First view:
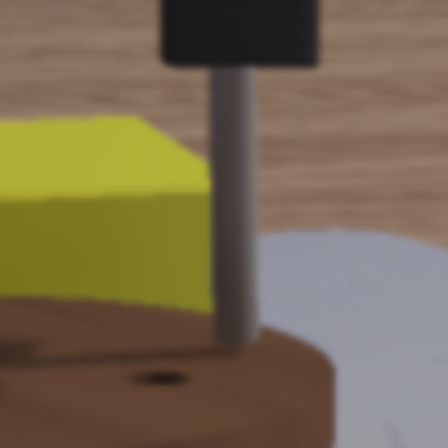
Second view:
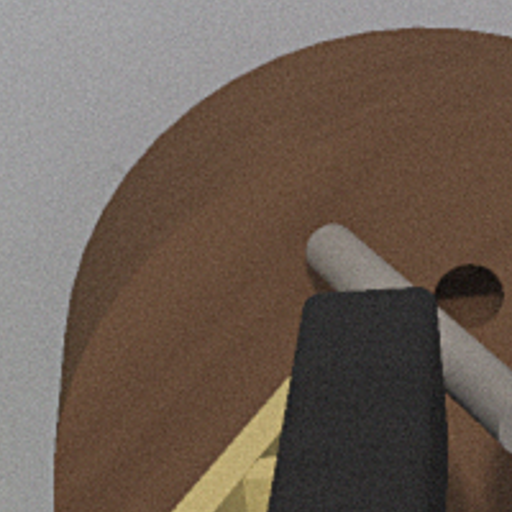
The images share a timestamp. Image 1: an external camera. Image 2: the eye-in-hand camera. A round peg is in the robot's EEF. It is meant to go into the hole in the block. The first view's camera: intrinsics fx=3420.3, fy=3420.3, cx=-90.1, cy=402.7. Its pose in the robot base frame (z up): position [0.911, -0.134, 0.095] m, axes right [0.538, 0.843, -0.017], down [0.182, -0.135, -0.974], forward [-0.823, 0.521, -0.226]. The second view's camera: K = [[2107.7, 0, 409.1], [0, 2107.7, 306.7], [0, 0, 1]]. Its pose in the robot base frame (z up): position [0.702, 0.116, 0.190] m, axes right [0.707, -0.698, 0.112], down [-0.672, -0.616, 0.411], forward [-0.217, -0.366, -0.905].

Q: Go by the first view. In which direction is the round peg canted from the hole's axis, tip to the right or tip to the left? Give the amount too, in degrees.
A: right, 1 degree
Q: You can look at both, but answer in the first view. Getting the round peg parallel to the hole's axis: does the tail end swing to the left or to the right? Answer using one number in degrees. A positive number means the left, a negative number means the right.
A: -1
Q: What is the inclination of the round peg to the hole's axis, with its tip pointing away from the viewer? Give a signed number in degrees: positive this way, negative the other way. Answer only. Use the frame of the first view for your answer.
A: +18
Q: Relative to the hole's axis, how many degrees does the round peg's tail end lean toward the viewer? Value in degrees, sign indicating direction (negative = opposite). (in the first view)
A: +18
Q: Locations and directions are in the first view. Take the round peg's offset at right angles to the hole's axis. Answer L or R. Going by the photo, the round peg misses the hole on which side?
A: R
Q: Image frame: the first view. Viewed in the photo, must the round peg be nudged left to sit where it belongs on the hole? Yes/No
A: Yes
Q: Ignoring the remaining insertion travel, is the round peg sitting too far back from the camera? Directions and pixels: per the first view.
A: Yes.
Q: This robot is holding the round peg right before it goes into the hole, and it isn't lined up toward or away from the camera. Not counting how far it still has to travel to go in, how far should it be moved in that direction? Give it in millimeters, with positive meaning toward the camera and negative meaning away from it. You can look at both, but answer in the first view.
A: +11.1 mm
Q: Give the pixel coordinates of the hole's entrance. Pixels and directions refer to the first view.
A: (157, 378)
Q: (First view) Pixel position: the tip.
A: (235, 335)
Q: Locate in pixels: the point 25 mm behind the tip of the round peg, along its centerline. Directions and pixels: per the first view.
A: (232, 93)
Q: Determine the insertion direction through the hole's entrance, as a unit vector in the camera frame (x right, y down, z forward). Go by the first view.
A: [0.02, 0.97, 0.23]
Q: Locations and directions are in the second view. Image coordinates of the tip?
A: (330, 248)
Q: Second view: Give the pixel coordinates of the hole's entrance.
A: (468, 296)
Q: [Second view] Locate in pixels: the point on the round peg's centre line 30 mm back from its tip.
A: (489, 391)
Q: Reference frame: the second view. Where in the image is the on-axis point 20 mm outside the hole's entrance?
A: (504, 402)
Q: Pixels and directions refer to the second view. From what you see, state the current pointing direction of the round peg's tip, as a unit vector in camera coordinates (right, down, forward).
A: [-0.41, -0.36, 0.84]
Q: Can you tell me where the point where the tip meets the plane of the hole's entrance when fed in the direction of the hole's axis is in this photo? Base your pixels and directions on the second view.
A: (328, 241)
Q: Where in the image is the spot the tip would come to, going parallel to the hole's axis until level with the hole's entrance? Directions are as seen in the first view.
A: (235, 352)
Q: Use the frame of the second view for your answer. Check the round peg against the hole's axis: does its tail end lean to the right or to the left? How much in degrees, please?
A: right, 17 degrees
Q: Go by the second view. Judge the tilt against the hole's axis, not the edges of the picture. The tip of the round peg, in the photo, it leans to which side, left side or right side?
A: left
